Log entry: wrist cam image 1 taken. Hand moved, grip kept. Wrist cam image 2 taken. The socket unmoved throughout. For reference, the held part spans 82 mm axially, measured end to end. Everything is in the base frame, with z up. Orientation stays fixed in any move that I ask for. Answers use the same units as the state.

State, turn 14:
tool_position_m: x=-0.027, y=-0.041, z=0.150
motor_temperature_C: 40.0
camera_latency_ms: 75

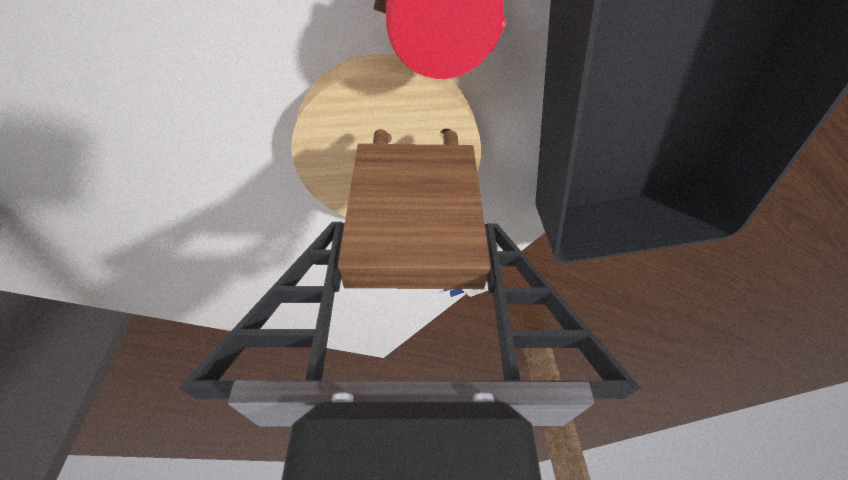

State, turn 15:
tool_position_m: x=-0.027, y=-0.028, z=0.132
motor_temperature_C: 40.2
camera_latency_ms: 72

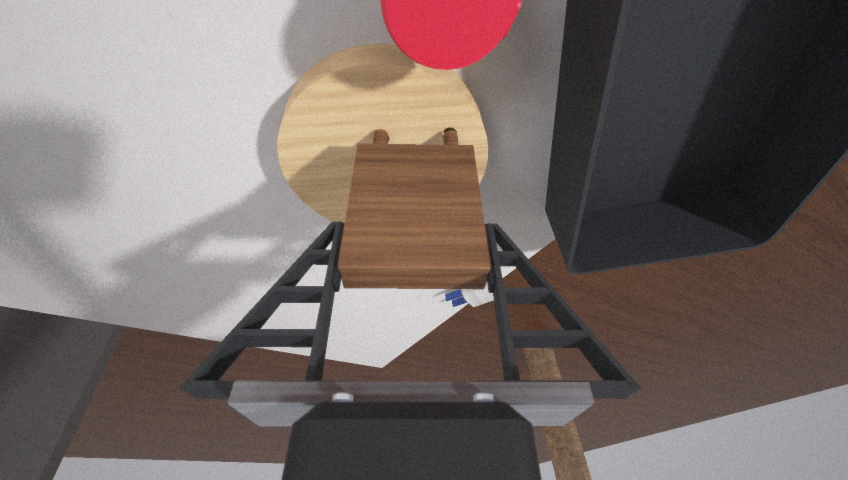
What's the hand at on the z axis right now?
0.132

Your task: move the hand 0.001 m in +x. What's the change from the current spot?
x=0.001, y=0.000, z=0.000

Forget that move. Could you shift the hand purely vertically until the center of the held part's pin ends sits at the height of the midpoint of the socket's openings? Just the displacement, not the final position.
x=0.000, y=0.000, z=-0.003
